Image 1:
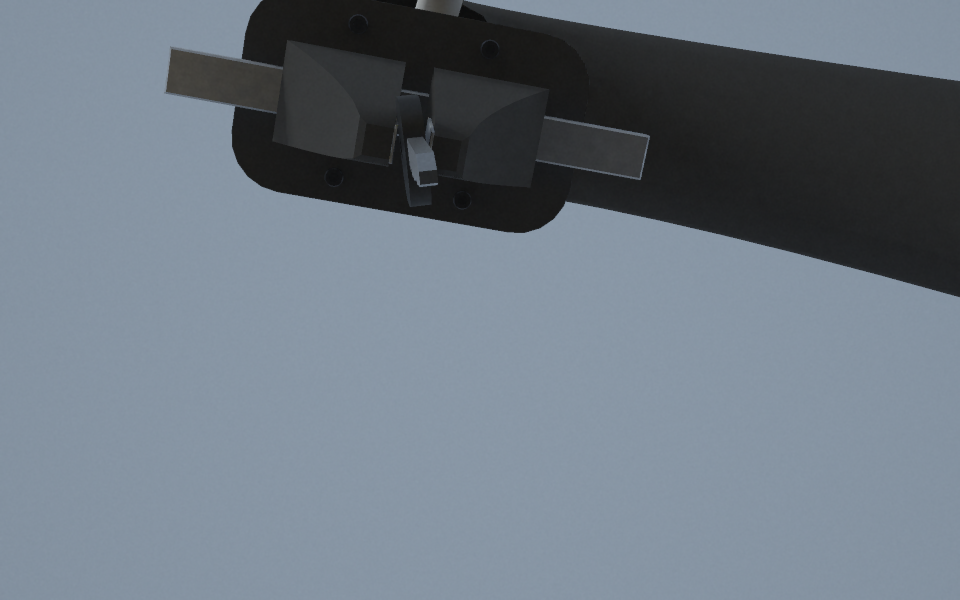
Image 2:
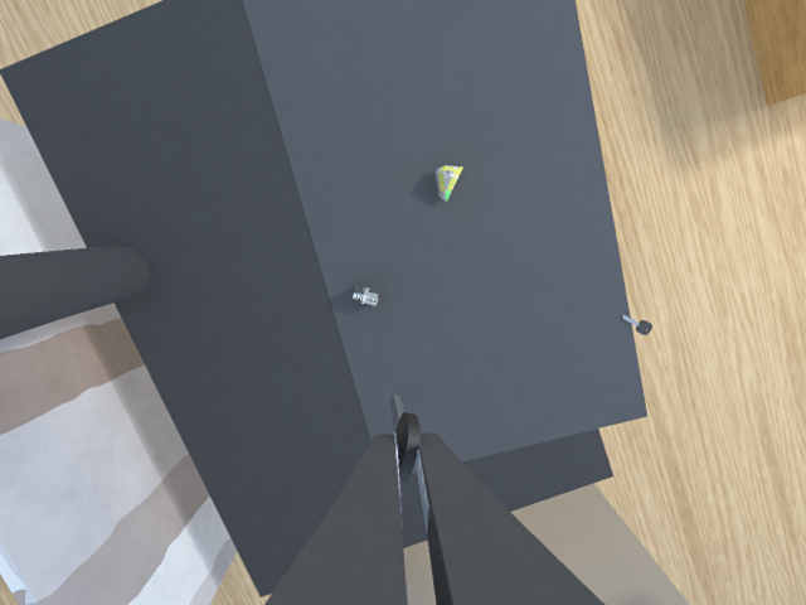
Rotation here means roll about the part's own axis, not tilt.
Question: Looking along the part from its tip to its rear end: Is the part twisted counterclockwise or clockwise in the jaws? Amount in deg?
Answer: Counterclockwise, 16 degrees

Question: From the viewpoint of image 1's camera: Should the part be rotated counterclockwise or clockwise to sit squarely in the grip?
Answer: Clockwise
